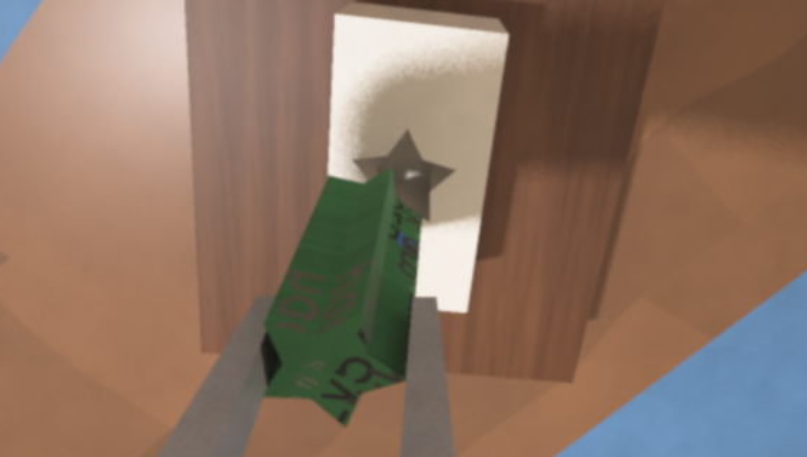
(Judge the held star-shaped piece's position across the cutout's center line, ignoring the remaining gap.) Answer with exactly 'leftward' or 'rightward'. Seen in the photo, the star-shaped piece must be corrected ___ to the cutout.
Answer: rightward

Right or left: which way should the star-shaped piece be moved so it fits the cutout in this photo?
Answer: right

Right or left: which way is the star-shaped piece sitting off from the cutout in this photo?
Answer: left

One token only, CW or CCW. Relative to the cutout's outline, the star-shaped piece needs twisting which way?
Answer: CCW

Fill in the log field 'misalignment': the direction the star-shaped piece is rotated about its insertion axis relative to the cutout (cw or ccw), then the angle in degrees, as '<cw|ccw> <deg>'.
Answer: cw 21.1

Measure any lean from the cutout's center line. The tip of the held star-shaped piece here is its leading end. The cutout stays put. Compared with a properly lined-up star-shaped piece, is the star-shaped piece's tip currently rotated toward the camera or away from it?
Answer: The tip is rotated 2.8° toward the camera.

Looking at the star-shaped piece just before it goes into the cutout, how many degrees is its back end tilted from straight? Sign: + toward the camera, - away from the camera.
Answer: -2.8°

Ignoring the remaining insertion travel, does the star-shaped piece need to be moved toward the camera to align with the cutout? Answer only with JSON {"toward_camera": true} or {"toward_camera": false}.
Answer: {"toward_camera": true}

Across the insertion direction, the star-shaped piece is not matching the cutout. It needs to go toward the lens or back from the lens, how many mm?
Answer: Toward the lens, 5.3 mm.
